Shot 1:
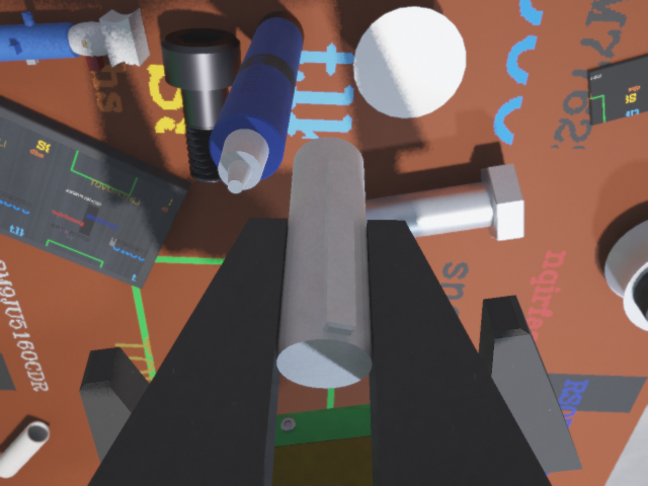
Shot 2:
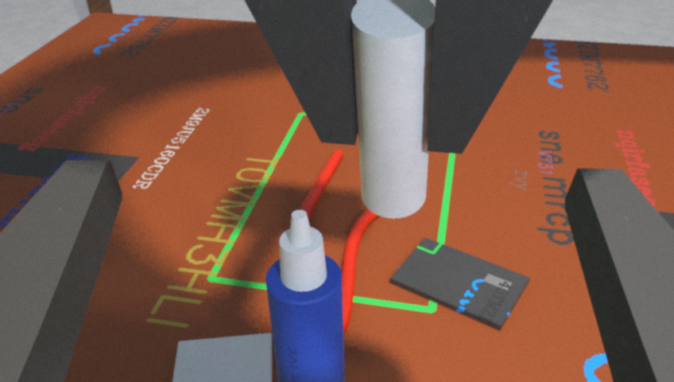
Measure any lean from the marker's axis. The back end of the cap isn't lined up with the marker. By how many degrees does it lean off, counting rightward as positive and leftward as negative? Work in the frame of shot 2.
-2.4°
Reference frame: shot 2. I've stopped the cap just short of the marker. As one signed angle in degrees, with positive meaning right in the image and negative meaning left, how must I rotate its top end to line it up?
2.4°
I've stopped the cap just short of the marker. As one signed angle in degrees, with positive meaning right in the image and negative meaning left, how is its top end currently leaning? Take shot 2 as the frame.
-2.4°
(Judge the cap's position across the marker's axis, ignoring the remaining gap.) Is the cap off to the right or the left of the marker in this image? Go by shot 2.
The right
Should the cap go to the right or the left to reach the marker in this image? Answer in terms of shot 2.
The left
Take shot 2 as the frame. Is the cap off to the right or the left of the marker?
It's off to the right.
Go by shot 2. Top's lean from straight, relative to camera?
12.9° toward the camera.
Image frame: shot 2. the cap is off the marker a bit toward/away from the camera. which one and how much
away, 3.5 mm
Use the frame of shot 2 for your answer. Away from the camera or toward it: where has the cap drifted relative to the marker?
Away from it
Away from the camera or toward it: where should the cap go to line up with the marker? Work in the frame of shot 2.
Toward it
